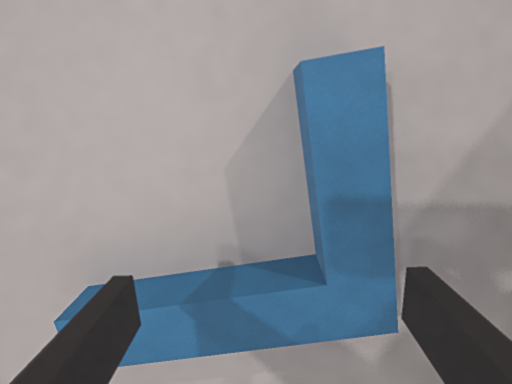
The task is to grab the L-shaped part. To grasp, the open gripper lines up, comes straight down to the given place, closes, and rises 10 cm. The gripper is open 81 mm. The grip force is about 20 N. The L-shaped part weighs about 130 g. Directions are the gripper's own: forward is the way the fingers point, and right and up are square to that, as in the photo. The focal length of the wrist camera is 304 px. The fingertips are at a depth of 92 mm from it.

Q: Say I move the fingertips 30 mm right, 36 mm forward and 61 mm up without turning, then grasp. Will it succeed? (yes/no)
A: yes

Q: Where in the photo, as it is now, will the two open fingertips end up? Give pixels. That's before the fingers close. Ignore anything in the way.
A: (231, 92) and (457, 82)

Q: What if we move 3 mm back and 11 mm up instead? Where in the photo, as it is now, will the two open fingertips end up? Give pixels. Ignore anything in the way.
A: (127, 275) and (412, 267)

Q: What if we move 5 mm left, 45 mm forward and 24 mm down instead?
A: (171, 286) and (344, 281)
